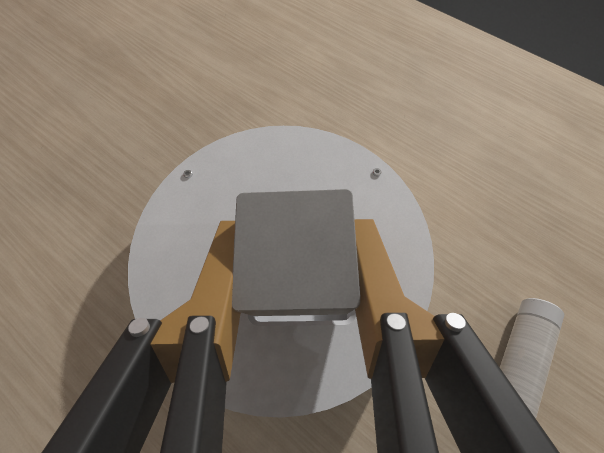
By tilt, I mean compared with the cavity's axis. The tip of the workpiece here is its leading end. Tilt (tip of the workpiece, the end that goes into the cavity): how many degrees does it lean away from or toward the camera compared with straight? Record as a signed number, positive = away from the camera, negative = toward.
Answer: 5.7°

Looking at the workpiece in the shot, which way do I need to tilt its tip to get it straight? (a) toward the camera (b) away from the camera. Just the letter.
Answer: a

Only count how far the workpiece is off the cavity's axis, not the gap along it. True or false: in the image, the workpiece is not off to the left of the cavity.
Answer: False

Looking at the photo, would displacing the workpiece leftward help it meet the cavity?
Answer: No

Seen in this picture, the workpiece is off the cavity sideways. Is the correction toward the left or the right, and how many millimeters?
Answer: Toward the right, 1 mm

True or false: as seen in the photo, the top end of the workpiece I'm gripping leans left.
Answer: True

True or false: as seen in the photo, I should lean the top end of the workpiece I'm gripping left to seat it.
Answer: False
